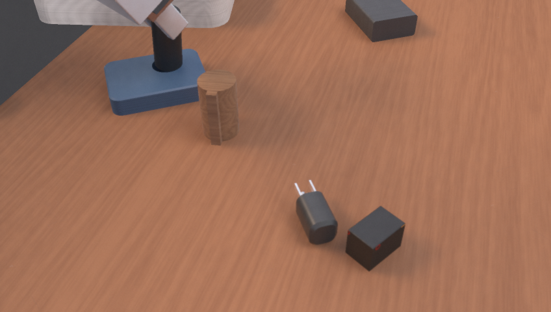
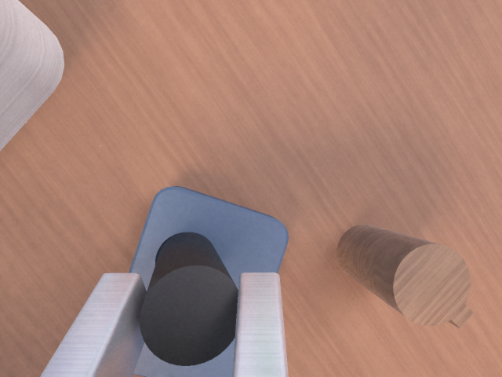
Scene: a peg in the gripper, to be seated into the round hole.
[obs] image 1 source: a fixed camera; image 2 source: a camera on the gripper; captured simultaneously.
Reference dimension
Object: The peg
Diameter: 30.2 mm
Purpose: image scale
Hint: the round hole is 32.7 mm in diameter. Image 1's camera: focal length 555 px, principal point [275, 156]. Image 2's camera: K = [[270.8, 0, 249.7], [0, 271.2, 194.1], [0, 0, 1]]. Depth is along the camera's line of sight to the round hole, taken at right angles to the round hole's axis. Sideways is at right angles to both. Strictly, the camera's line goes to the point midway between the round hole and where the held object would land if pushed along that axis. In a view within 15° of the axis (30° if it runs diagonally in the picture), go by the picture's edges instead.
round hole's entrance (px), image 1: [167, 64]
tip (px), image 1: [168, 62]
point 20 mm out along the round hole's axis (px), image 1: [164, 48]
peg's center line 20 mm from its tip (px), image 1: [167, 47]
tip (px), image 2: [188, 260]
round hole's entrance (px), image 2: [186, 262]
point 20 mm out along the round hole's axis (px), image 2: [180, 274]
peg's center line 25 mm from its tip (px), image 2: [189, 275]
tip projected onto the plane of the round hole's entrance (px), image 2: [188, 259]
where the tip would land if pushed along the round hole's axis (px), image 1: [168, 64]
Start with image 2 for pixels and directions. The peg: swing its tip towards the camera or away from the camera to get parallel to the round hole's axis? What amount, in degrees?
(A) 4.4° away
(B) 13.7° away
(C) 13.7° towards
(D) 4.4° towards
D
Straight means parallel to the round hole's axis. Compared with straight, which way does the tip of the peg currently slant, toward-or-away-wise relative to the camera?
Away from the camera
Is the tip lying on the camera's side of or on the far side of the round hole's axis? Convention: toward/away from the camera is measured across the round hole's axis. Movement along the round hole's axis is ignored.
camera's side
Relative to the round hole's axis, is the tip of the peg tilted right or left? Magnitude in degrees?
7.8° left
